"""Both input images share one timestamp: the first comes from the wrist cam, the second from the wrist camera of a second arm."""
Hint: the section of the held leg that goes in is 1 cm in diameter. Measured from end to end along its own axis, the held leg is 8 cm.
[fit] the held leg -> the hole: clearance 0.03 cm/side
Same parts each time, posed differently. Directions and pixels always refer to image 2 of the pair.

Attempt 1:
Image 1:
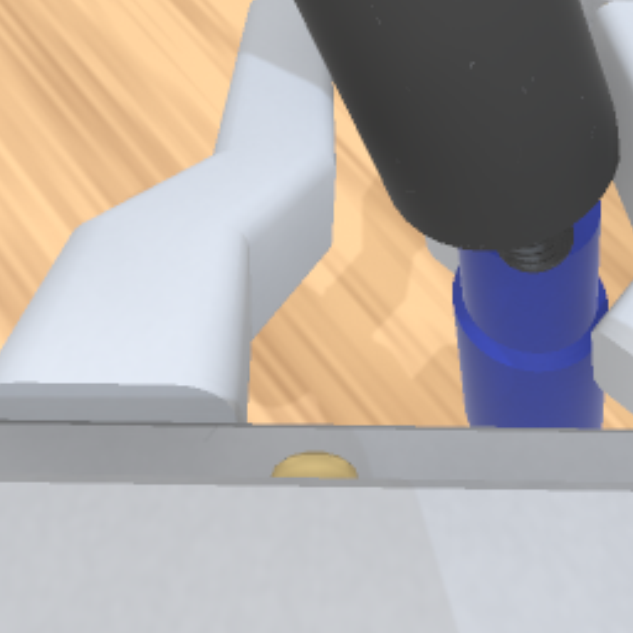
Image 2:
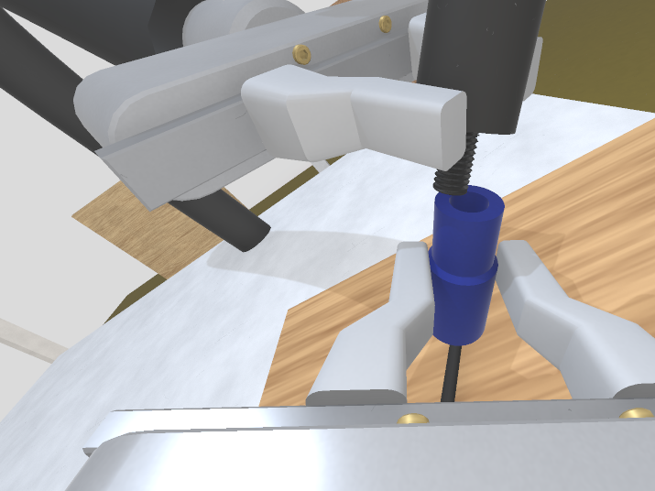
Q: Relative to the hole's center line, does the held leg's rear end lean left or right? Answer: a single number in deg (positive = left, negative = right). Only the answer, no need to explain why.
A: -5
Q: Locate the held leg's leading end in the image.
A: (449, 189)
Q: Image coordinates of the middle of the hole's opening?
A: (469, 201)

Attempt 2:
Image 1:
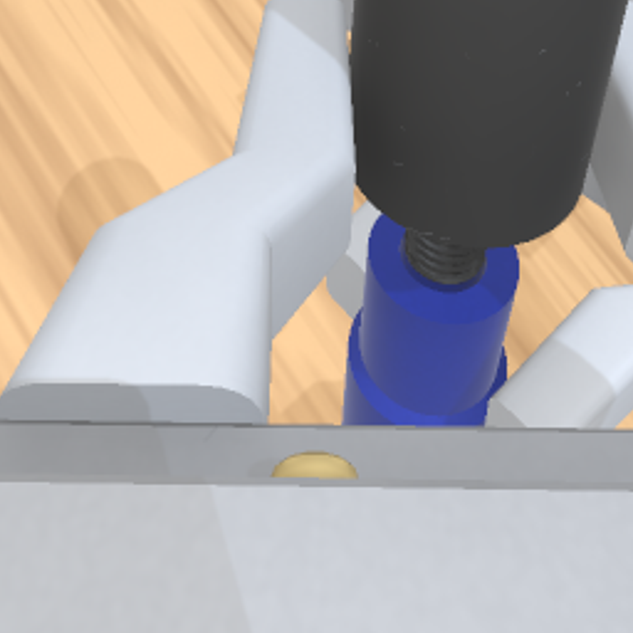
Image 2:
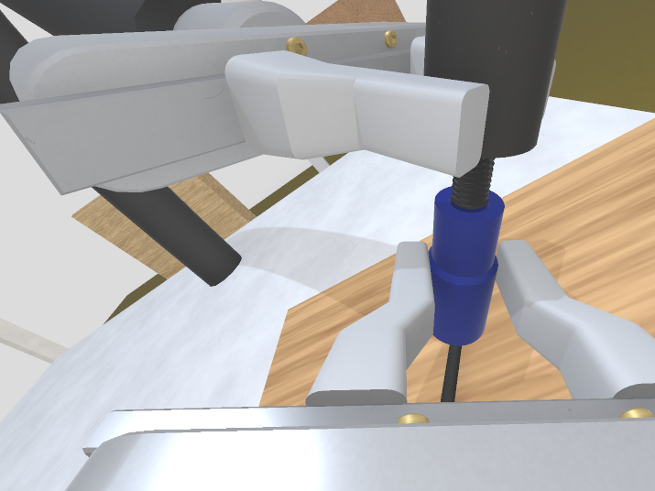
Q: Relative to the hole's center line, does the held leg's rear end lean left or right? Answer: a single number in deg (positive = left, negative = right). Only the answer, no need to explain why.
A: 0
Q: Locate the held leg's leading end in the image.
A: (469, 199)
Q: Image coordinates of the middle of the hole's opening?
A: (469, 201)
